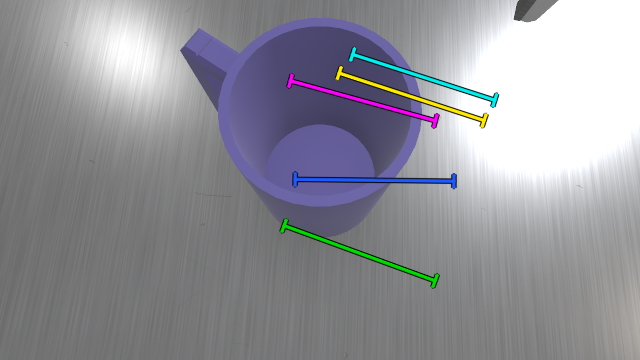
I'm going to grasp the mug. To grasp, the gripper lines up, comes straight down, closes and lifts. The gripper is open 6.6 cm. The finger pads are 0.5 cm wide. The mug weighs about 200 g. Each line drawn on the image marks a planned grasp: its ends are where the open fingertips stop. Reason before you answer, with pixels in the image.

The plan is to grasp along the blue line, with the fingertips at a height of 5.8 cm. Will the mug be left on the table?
Open fingertips: (295, 179) and (453, 181)
Way in: clear.
The fingers overlap it by 3.7 cm from their tips.
Width at the pads: 0.6 cm
Once gripped, the pads press on it head-on.
Weight: about 200 g
Center of mass: (308, 147), 3.9 cm horizontally from the middle of where it's gripped
The pads can hold that.
Answer: No
